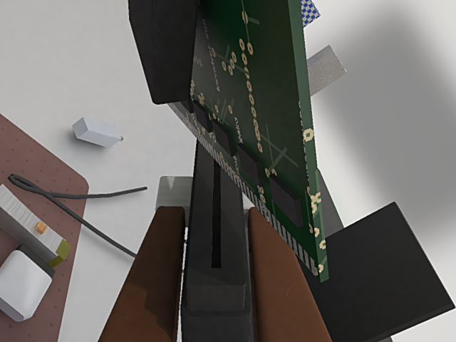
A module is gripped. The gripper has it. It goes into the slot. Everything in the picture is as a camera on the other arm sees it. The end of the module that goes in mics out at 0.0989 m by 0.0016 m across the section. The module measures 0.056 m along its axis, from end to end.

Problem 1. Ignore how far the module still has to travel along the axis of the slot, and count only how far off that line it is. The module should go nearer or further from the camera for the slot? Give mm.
Further, 17.7 mm.
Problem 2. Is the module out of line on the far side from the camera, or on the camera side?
On the camera side, 17.7 mm.
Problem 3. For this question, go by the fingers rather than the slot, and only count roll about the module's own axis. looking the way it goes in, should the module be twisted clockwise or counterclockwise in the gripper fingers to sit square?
clockwise
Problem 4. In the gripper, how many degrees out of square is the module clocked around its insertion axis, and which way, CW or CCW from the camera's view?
3° CCW
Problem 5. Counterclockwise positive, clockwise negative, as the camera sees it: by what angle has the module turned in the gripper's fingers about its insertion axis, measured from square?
3°
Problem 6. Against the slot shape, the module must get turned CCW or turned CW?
CW
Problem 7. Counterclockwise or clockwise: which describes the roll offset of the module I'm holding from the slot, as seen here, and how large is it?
Counterclockwise, 21°.
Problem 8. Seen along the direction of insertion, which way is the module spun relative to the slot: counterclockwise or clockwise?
It's spun counterclockwise.
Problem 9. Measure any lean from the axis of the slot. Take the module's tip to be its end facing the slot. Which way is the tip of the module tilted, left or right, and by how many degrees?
Right, 12 degrees
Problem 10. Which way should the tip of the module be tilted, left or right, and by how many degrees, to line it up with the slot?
Left, 12 degrees
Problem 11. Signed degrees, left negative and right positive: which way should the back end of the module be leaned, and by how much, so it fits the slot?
+12°
